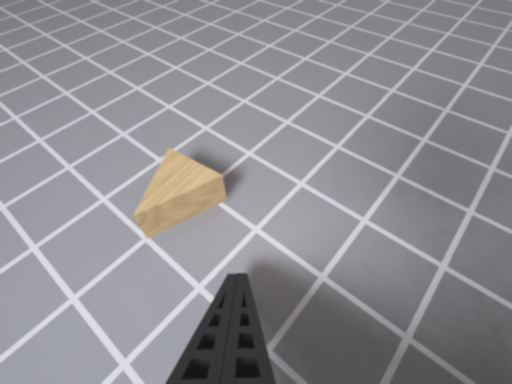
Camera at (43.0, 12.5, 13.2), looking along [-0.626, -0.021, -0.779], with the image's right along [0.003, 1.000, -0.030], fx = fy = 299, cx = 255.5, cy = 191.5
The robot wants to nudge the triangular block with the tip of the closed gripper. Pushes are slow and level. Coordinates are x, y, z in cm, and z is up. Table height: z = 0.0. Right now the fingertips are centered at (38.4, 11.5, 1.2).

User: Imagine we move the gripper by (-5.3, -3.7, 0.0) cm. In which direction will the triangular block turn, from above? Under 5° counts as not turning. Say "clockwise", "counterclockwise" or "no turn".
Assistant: clockwise
